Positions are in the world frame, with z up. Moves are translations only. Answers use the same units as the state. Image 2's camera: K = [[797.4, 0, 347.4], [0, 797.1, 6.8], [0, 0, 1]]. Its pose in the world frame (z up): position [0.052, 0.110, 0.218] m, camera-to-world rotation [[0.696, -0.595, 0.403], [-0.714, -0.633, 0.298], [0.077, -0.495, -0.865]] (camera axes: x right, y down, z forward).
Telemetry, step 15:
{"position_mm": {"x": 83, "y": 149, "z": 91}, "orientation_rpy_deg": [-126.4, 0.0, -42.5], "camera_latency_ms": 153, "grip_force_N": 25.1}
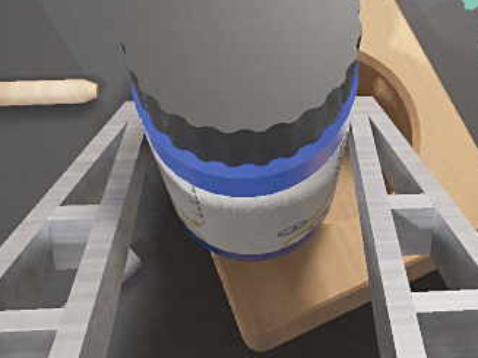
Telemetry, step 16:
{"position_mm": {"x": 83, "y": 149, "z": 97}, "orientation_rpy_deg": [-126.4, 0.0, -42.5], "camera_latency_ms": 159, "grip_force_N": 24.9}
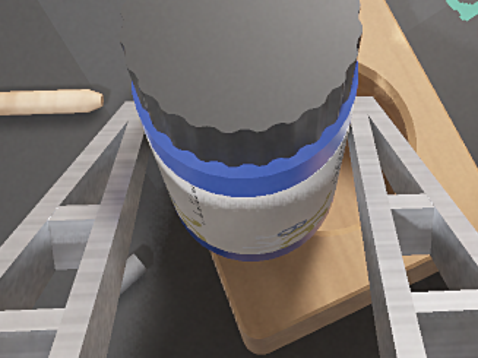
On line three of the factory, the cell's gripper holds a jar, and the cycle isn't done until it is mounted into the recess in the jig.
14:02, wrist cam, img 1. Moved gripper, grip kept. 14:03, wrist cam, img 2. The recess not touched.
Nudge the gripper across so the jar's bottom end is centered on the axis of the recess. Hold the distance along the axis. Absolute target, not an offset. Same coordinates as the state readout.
{"x": 100, "y": 147, "z": 97}
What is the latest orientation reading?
[-126.4, 0.0, -42.5]
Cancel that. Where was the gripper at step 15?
{"x": 83, "y": 149, "z": 91}
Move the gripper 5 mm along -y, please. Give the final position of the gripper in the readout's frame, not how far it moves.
{"x": 83, "y": 144, "z": 97}
